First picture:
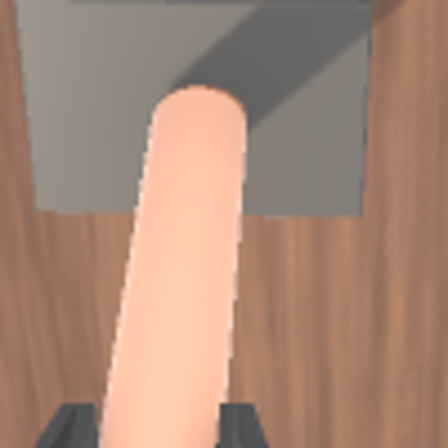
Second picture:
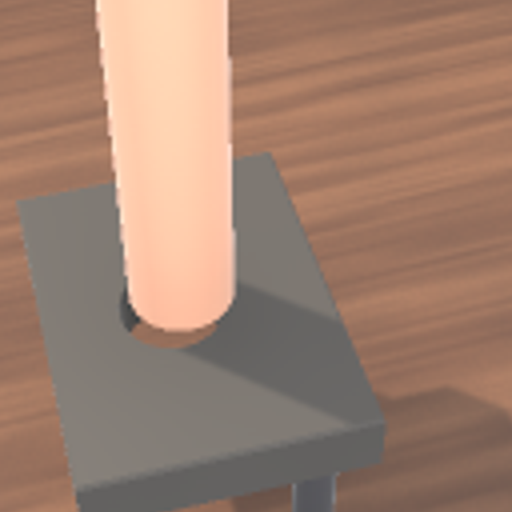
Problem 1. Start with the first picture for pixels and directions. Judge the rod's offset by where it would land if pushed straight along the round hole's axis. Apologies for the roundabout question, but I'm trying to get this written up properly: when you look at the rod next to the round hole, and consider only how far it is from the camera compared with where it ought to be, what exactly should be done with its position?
Move it farther from the camera
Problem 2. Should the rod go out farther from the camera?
Yes
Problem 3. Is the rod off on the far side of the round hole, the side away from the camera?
No
